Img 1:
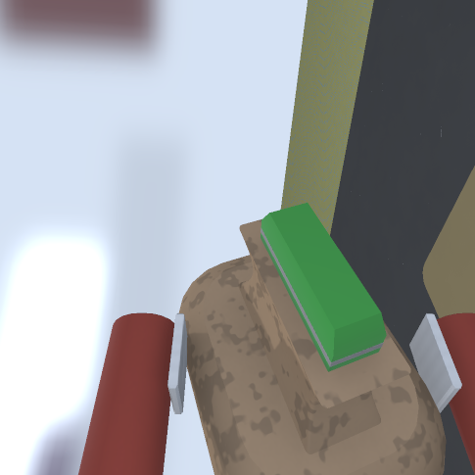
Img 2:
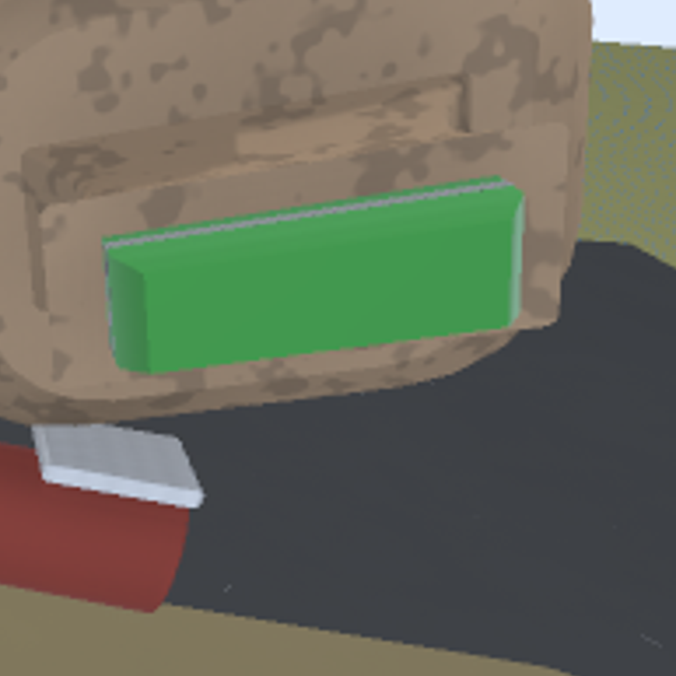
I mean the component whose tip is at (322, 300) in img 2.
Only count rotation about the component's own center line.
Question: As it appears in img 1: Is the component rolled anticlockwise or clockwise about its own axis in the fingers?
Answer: anticlockwise
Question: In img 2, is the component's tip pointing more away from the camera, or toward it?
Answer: toward
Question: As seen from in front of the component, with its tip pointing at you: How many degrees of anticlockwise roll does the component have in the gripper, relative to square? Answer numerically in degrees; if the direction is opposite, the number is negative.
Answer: 19
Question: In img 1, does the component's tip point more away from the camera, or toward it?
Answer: toward
